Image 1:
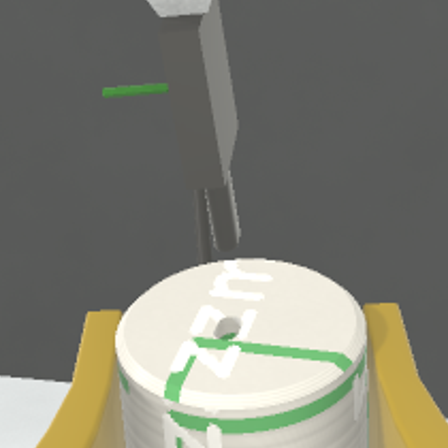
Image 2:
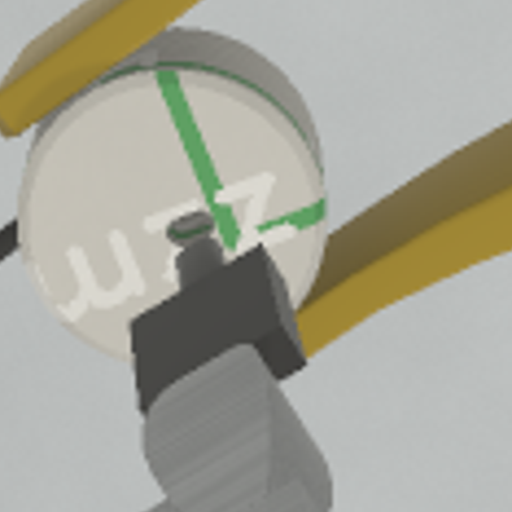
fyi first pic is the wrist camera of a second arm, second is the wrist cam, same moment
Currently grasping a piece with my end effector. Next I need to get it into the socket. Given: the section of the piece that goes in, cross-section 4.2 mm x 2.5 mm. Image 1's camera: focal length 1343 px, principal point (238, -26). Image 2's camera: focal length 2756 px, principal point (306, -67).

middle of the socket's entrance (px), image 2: (190, 228)
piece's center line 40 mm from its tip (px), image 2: (238, 466)
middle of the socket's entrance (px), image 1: (228, 327)
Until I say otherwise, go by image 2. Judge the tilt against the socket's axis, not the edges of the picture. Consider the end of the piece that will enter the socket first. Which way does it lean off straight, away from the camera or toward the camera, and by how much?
Toward the camera, 2°
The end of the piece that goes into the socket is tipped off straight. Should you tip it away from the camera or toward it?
away
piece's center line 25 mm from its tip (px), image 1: (190, 20)
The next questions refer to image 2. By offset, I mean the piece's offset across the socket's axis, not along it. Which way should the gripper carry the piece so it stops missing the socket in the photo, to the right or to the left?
It should carry it to the left.
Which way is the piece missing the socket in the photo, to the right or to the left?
It's missing it to the right.
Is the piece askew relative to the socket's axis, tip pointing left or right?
left
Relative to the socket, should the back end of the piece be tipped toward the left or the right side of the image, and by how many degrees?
Toward the left side, 5 degrees
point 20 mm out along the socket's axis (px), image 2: (186, 308)
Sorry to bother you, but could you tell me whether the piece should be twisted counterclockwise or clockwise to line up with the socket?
Clockwise
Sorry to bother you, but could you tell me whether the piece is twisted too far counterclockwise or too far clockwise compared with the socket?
Counterclockwise
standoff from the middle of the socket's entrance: 11.6 mm
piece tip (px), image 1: (227, 240)
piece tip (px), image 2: (198, 255)
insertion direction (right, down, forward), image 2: [-0.02, -0.21, 0.98]
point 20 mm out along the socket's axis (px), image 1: (216, 160)
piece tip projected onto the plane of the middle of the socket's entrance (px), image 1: (234, 336)
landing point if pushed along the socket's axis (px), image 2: (200, 211)
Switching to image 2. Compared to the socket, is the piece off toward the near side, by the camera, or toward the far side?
Toward the near side, 1.5 mm.
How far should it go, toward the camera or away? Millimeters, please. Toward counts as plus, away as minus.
-1.5 mm
